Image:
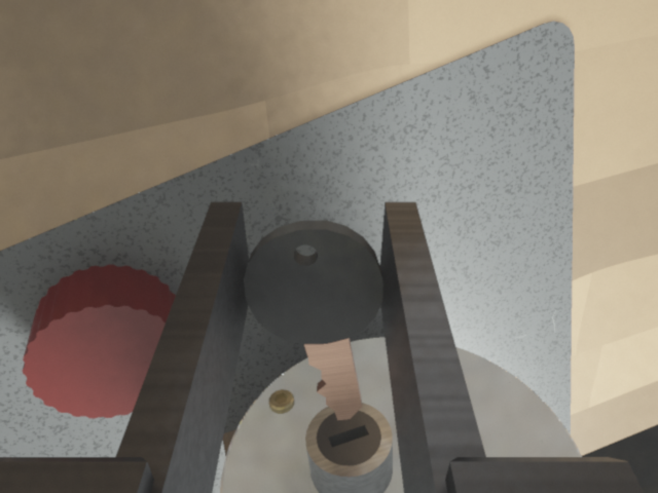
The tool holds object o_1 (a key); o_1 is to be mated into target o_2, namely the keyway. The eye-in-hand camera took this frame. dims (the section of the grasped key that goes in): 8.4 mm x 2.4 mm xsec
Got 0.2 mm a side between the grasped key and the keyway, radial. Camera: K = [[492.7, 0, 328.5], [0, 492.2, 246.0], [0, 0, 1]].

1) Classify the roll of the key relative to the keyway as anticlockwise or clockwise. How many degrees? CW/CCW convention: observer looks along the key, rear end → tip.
clockwise, 19°

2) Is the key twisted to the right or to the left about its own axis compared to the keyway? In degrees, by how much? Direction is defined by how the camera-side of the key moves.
left, 19°
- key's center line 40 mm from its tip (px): (306,250)

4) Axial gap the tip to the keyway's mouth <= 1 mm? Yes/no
no
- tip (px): (343,415)
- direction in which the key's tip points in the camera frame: [0.17, 0.86, 0.48]

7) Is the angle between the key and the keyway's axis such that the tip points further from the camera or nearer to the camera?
nearer

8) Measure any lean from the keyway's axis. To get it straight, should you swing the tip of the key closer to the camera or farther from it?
farther
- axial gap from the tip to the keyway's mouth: 10 mm

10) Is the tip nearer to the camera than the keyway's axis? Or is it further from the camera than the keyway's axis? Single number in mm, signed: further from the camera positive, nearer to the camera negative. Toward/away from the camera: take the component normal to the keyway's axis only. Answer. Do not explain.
-2

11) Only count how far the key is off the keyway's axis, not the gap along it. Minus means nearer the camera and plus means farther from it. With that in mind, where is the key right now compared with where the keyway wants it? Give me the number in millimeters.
-2 mm
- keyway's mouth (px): (348,436)
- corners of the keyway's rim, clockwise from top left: (328,437), (364,425), (369,434), (331,447)

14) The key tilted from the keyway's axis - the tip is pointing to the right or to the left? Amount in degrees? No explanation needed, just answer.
right, 5°

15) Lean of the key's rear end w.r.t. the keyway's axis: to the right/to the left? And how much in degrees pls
left, 5°
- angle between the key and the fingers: 97°

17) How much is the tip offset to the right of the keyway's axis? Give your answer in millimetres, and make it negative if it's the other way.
-1

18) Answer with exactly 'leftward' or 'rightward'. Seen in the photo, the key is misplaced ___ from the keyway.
leftward
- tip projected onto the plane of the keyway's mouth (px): (346,443)
